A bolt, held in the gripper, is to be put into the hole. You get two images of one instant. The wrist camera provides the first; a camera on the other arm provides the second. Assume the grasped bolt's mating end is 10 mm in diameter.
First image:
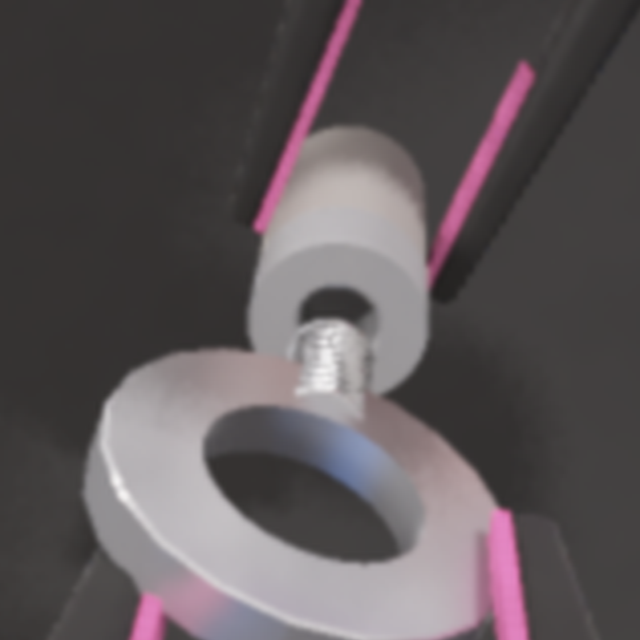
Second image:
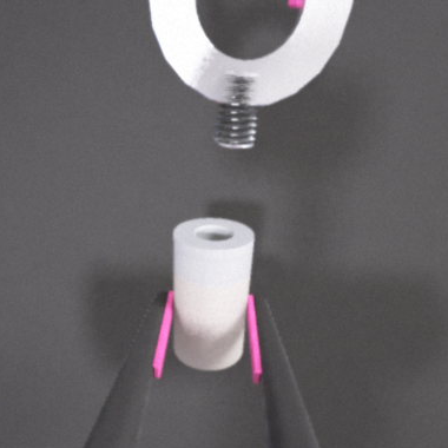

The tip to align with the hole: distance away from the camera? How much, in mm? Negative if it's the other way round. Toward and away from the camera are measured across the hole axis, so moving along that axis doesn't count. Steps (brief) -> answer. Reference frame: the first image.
The first image: tip at (330,356), hole at (338,325)
The second image: tip at (233,144), hole at (213,232)
Let g be the gap along the axis, d the offset away from the first image's camera, and s the offset to the right in the first image
s ≈ -0.6 mm
In the first image it looks 3.5 mm out along the axis: 0.47 g + 0.88 d = 3.5
In the second image it looks 21.6 mm out along the axis: 0.92 g + 0.37 d - 0.12 s = 21.6
Solving: g = 27.8 mm, d = -10.9 mm
So: +10.9
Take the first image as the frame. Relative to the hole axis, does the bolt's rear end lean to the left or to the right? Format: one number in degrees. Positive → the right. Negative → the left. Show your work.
Tip at (330,356)
30 mm back along its center line: (304,507)
If it were straight, that would be at (316,508)
The difference has a component of 12.6 px to the left
At about 10.48 px/mm, that's 12.6 / 10.48 = 1.2 mm
Its rear end leans asin(1.2 / 30) = 2° that way, so its tip points to the right
So: -2
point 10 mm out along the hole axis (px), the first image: (335,361)
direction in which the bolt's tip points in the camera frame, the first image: [0.06, -0.55, 0.84]
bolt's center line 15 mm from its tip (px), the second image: (240,75)
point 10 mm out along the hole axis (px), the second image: (215,200)
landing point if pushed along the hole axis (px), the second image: (226,247)
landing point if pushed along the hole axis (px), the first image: (340,253)
